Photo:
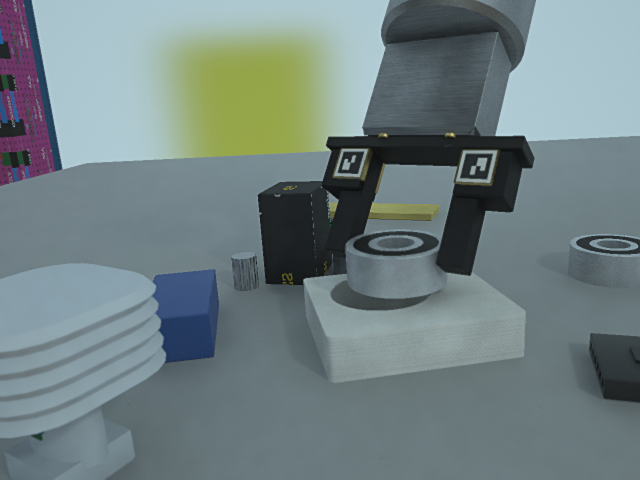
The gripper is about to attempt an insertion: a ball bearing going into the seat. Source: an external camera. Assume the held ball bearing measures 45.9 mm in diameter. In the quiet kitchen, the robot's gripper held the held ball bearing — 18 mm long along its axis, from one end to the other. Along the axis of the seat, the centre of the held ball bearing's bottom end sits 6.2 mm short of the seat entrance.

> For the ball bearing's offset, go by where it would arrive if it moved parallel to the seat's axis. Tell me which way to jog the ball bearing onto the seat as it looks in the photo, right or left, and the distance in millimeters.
Left, 8.1 millimeters
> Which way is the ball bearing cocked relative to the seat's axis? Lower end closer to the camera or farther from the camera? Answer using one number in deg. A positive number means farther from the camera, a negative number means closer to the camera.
1
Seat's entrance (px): (379, 291)
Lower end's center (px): (396, 279)
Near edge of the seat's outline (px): (379, 310)
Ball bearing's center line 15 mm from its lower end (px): (395, 248)
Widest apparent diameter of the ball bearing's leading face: 99 px
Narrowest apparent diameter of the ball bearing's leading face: 35 px
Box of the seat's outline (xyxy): [330, 274, 429, 310]
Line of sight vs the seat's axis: 69°
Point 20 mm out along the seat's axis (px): (378, 250)
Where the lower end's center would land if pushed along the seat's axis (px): (397, 292)
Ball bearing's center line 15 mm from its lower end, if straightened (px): (395, 248)
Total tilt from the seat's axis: 1°
